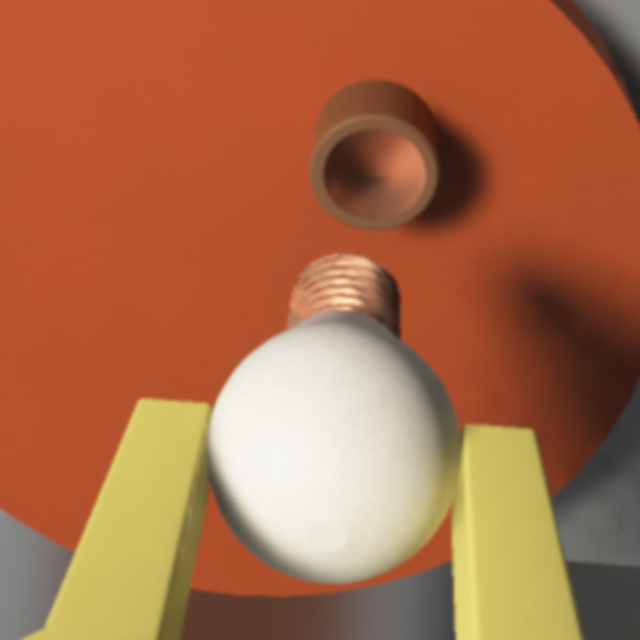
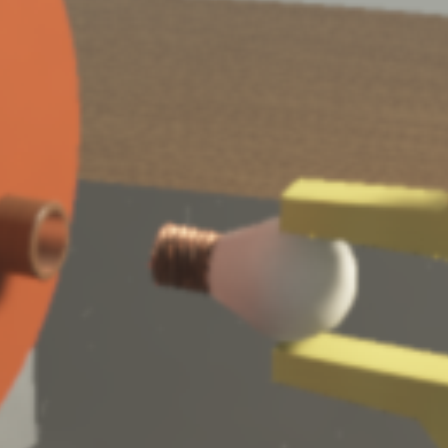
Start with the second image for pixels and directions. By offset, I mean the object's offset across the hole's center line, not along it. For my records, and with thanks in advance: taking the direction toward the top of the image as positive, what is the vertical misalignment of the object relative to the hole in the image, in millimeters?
+1 mm
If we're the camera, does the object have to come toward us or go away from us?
away from us
